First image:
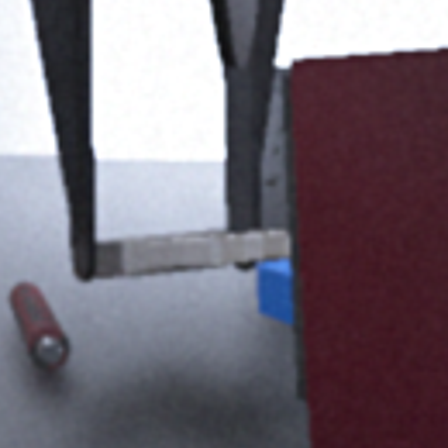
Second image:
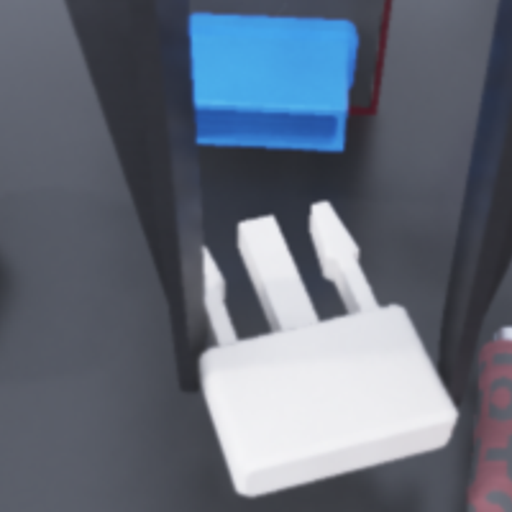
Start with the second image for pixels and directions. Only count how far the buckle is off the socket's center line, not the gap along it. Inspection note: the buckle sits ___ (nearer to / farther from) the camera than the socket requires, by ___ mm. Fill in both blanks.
Nearer to, 2 mm
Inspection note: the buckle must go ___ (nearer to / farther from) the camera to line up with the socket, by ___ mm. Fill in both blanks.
Farther from, 2 mm
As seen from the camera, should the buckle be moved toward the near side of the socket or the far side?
far
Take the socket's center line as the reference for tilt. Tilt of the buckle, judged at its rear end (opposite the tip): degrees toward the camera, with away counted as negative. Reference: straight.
-6°
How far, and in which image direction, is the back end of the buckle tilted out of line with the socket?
20° to the right
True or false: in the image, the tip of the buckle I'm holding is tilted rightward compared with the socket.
False
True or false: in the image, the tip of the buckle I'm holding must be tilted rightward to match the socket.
True
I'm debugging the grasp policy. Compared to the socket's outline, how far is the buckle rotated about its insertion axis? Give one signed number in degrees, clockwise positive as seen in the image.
-2°
